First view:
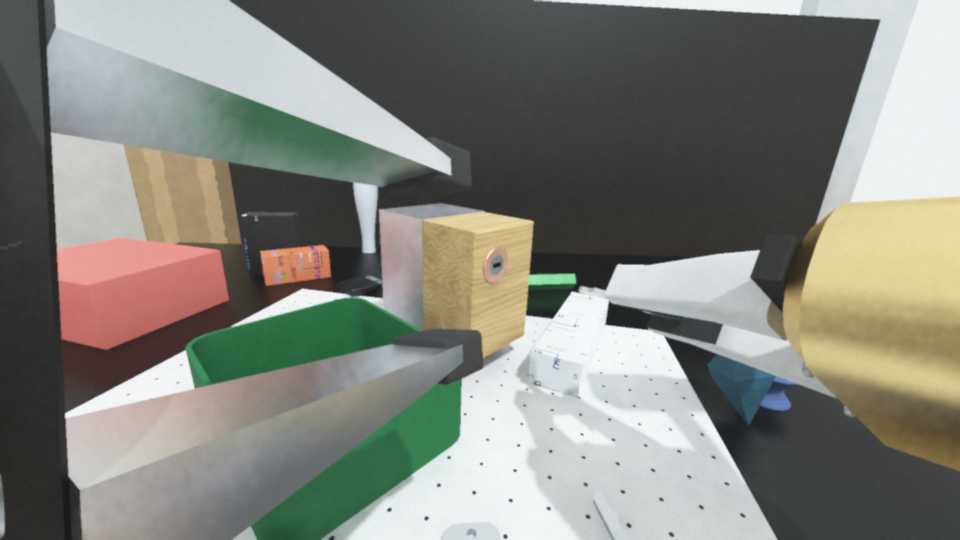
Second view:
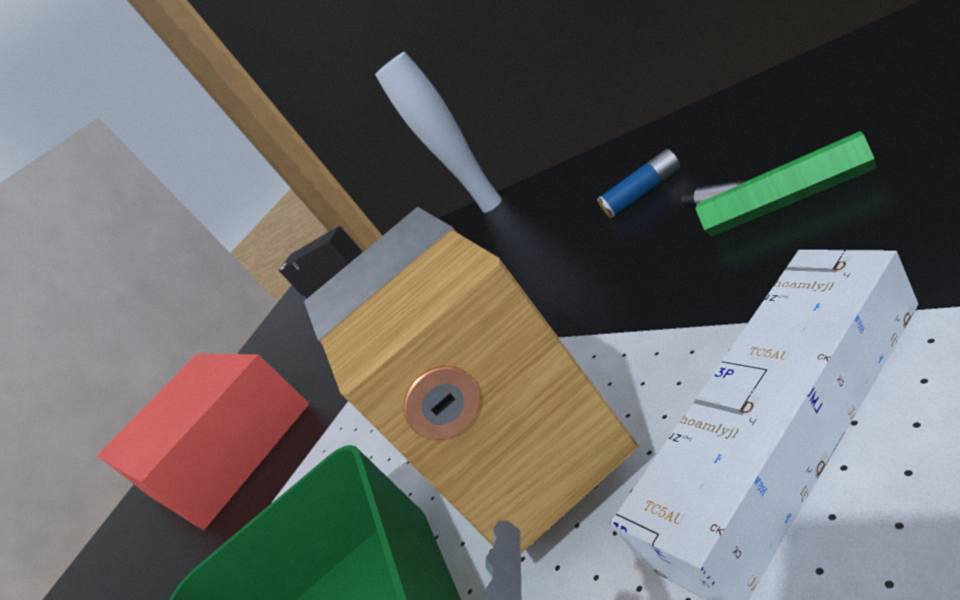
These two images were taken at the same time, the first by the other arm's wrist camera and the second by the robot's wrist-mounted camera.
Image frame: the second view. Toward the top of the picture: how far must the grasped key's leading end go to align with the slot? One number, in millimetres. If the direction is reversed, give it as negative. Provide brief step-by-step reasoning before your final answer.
Tip at [503, 525], slot at [443, 404]
Gap along the axis ≈ 58.8 mm
Pushed straight in, it lands at [429, 409]
Its miss has a component of 3.2 px toward the bottom of the picture
Scale that way ≈ 3.13 px/mm
Offset = 3.2 / 3.13 = 1.0 mm
Answer: 1.0
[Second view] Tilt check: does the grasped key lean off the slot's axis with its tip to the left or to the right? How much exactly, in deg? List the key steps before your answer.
Tip at [503, 525]
10 mm back along its center line: [503, 556]
If it were straight, that would be at [521, 553]
The difference has a component of 17.9 px to the left
At about 4.8 px/mm, that's 17.9 / 4.8 = 3.7 mm
Its back end leans asin(3.7 / 10) = 22° that way, so its tip points to the right
Answer: 22° right
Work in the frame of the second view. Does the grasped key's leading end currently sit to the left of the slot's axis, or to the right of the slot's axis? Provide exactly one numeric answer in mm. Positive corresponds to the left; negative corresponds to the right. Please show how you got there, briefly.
Tip at [503, 525], slot at [443, 404]
Gap along the axis ≈ 58.8 mm
Pushed straight in, it lands at [429, 409]
Its miss has a component of 13.6 px to the left
Scale that way ≈ 3.34 px/mm
Offset = 13.6 / 3.34 = 4.1 mm
Answer: 4.1
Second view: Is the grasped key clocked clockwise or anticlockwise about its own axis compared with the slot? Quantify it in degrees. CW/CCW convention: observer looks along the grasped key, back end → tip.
37° clockwise
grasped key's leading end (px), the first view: [580, 289]
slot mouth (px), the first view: [496, 265]
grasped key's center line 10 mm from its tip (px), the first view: [595, 292]
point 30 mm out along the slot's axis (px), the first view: [537, 277]
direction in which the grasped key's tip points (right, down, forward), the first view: [-0.48, -0.08, 0.87]
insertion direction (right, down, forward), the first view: [-0.74, -0.23, 0.63]
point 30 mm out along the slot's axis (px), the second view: [476, 453]
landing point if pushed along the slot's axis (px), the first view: [492, 263]
